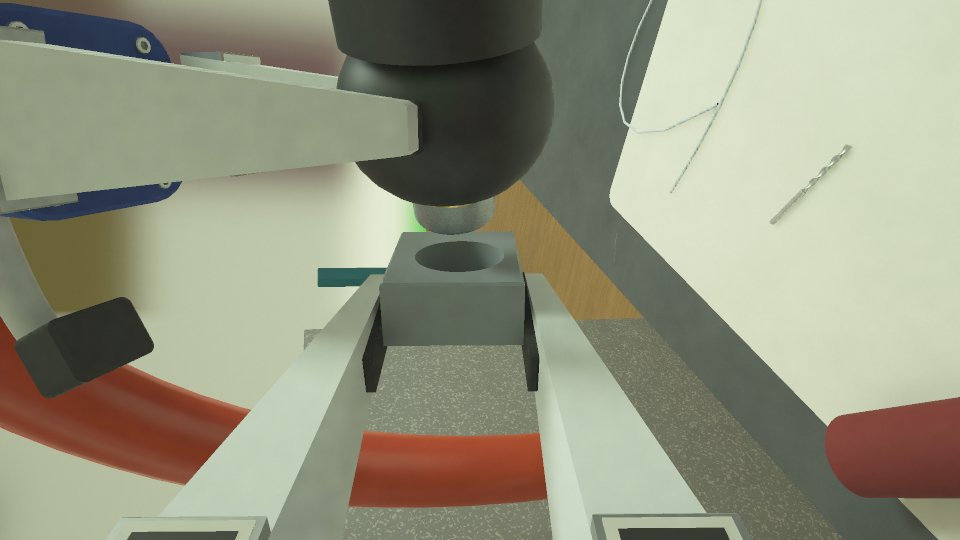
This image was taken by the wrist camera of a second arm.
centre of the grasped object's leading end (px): [455, 213]
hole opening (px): [459, 255]
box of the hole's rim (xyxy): [414, 241, 503, 271]
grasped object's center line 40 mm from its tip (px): [440, 48]
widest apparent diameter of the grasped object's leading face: 76 px
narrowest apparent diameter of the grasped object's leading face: 41 px
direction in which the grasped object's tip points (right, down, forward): [0.05, 0.79, 0.61]
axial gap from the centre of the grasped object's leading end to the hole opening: 11.4 mm
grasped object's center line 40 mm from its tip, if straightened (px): [451, 41]
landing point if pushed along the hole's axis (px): [455, 255]

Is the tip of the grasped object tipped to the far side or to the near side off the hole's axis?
far side

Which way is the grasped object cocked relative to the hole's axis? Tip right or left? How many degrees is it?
right, 3 deg

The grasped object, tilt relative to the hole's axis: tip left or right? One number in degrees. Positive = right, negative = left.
3
